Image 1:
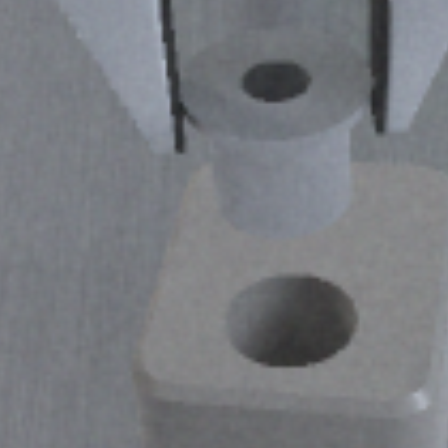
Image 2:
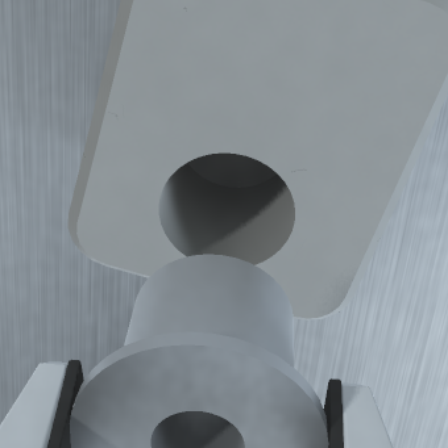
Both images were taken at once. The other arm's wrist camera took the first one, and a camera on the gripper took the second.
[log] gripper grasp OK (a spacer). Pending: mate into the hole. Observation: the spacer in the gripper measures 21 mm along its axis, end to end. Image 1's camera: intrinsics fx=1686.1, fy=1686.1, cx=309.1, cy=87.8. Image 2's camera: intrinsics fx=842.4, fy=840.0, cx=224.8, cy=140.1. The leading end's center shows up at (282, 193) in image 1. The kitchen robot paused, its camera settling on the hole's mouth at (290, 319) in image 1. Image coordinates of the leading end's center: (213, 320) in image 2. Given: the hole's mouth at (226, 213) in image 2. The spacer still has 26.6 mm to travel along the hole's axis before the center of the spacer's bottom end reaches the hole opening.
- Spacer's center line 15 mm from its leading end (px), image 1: (278, 115)
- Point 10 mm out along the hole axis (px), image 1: (287, 274)
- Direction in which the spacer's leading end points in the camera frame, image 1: [0.04, 0.81, 0.59]
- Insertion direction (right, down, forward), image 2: [0.07, -0.46, 0.89]
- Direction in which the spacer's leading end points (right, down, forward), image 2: [0.07, -0.46, 0.89]
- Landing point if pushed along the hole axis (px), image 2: (226, 213)
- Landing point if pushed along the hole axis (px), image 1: (290, 319)
